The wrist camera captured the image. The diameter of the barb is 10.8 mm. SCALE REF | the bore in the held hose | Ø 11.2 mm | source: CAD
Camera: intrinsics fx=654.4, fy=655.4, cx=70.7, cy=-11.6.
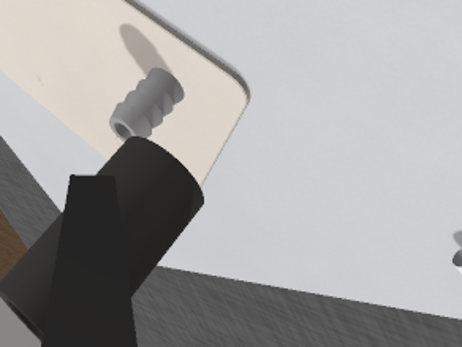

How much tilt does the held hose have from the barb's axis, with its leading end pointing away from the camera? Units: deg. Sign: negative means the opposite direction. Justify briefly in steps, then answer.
If it were straight, the held hose would be seen about 64° from end-on
It's seen about 70° from end-on
Its back end leans 70 - 64 = 6° further from the camera, so its leading end points nearer to the camera
Final answer: -6
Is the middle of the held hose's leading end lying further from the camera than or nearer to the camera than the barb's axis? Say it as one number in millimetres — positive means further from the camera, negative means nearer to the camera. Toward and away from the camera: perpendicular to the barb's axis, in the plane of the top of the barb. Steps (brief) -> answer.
Leading end at (165, 170), barb at (123, 131)
Gap along the axis ≈ 18.1 mm
Pushed straight on, it lands at (222, 102)
Its miss has a component of 86.8 px nearer to the camera
Scale that way ≈ 2.31 px/mm
Offset = 86.8 / 2.31 = 37.6 mm
Final answer: -37.6
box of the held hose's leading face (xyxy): [127, 135, 205, 206]
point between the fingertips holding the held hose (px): (91, 227)
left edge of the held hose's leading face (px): (128, 137)
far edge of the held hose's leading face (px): (153, 181)
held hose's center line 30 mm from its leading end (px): (44, 315)
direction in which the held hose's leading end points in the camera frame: [0.67, -0.61, 0.43]
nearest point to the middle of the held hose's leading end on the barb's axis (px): (72, 185)
